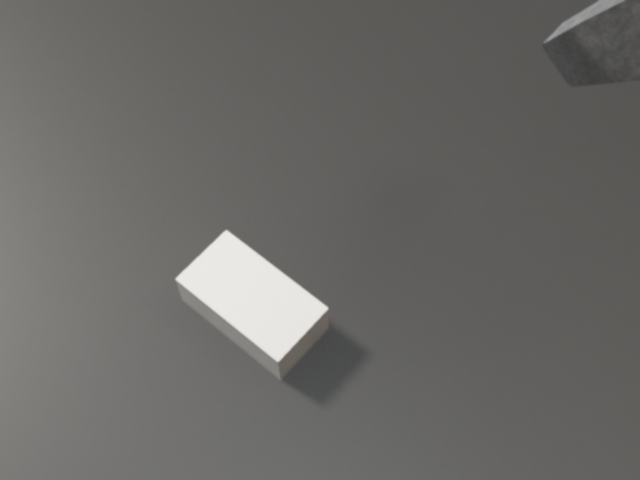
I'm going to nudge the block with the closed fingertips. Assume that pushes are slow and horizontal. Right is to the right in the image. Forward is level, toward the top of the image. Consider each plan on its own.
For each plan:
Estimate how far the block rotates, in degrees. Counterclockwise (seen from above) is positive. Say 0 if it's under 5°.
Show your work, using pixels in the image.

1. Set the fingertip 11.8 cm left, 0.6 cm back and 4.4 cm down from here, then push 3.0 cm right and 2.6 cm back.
Center of mass: [252, 303]
Path: [138, 174] to [235, 249]
Looking along the push, its line passes 0.9 cm left of the center of mass.
Pushing on the left turns it clockwise.
Answer: -14

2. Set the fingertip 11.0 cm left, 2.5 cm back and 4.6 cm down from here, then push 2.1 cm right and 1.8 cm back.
Center of mass: [252, 303]
Path: [160, 232] to [231, 289]
The line of the push goes through the center of mass.
That leaves almost no lever to turn it.
Answer: 0

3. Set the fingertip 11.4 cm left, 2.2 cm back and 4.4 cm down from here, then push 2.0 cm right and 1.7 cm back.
Center of mass: [252, 303]
Path: [147, 219] to [211, 269]
The line of the push goes through the center of mass.
That leaves almost no lever to turn it.
Answer: 0

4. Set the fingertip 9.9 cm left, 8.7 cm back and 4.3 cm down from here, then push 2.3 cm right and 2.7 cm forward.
Center of mass: [252, 303]
Path: [182, 434] to [276, 335]
Looking along the push, its line passes 1.2 cm right of the center of mass.
Pushing on the right turns it counterclockwise.
Answer: 26

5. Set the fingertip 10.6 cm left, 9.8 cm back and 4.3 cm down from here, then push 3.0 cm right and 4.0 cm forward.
Center of mass: [252, 303]
Path: [148, 477] to [272, 330]
Looking along the push, its line passes 1.0 cm right of the center of mass.
Pushing on the right turns it counterclockwise.
Answer: 26
